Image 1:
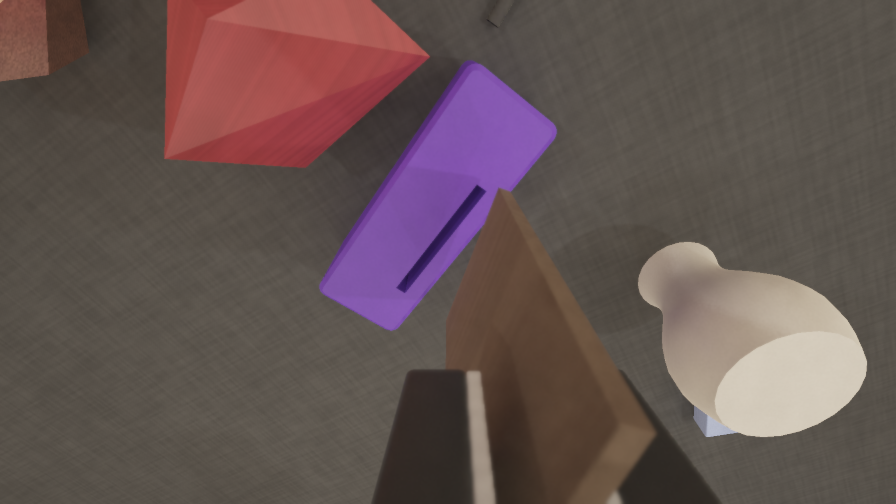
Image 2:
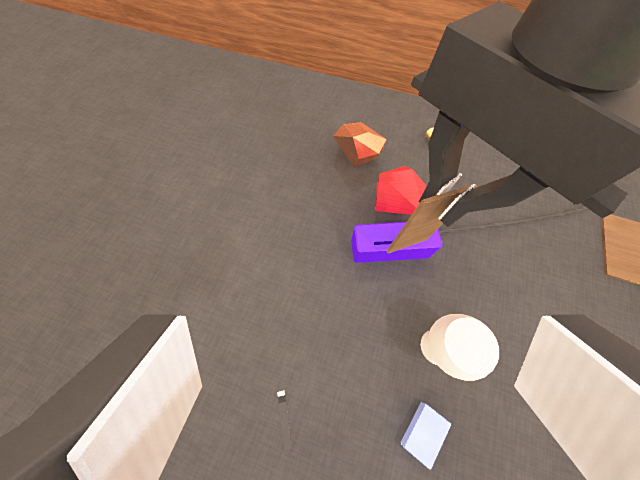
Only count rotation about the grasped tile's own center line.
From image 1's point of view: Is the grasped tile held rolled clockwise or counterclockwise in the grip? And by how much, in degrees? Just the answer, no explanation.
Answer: 19° clockwise
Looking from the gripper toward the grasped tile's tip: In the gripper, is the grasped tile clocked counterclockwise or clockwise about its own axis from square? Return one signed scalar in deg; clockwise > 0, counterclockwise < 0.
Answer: 19
